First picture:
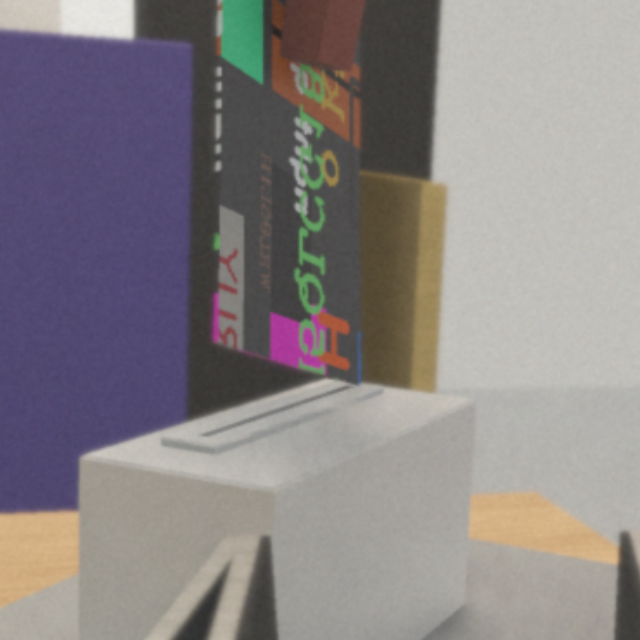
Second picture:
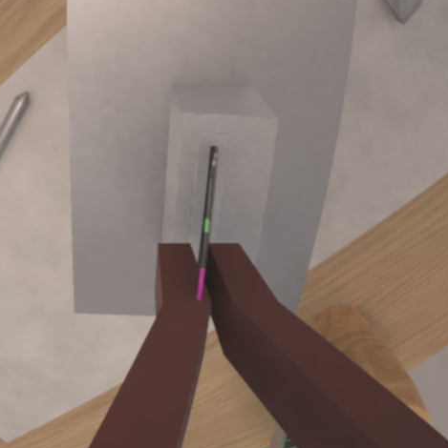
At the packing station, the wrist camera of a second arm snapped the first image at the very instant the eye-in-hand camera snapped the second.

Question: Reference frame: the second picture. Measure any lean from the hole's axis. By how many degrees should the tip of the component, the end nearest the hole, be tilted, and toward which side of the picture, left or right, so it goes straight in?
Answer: 5° to the left

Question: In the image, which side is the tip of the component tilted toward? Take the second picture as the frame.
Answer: Right

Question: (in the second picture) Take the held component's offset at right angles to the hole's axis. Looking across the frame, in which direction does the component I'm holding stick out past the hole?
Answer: To the right.

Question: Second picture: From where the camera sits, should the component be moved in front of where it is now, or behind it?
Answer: behind

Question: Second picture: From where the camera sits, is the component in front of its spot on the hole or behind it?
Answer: in front

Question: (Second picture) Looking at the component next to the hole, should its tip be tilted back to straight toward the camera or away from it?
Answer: Its tip should be tilted back toward the camera.
